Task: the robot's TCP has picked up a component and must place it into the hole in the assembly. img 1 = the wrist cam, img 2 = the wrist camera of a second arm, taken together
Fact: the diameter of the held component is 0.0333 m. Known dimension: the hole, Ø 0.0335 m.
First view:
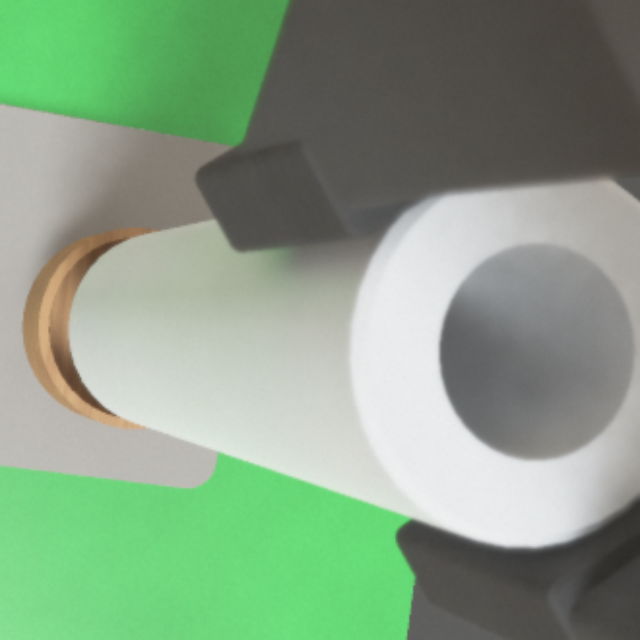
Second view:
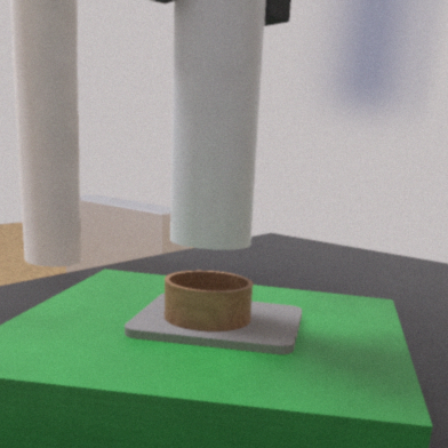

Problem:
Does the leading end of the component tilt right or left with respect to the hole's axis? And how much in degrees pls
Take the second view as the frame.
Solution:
0 deg

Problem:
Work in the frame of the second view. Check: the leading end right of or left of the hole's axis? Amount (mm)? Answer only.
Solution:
0 mm
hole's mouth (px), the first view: (137, 328)
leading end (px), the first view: (163, 329)
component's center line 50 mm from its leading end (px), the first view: (270, 336)
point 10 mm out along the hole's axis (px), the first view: (152, 329)
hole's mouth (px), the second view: (209, 280)
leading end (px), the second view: (210, 241)
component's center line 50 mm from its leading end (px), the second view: (215, 114)
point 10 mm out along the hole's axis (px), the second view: (210, 257)
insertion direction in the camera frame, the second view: [-0.09, 0.94, 0.33]
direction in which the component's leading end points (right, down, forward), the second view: [-0.09, 0.94, 0.33]
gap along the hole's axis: 17 mm
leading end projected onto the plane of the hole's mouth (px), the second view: (209, 280)
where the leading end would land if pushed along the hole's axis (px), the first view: (137, 328)

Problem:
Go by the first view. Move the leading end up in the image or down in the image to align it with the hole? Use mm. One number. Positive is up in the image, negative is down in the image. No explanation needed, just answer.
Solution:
0

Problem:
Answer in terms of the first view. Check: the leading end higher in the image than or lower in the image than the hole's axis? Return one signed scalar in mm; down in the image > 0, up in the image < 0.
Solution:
0
